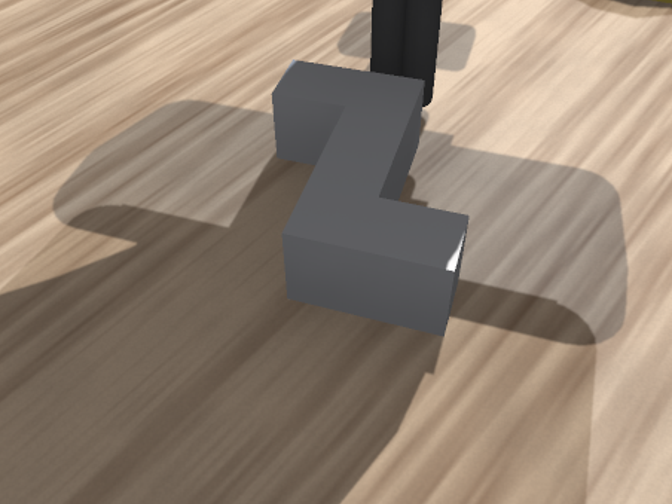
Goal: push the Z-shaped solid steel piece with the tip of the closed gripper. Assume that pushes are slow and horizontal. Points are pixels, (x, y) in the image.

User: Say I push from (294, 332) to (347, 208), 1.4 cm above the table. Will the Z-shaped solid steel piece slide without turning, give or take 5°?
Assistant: Yes
